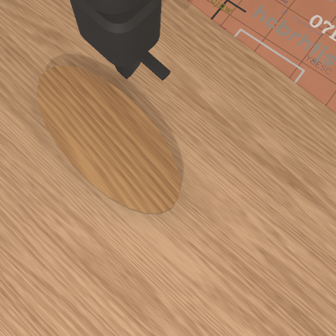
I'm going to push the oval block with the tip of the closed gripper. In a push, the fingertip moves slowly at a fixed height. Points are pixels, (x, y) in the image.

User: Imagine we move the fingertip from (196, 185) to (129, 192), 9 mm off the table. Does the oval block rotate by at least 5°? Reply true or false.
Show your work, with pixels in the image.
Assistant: In the image, it goes mostly left.
The center of mass is at (106, 137).
The push's line passes below the center of mass.
Pushing left, below the center of mass, turns it clockwise.
Answer: true
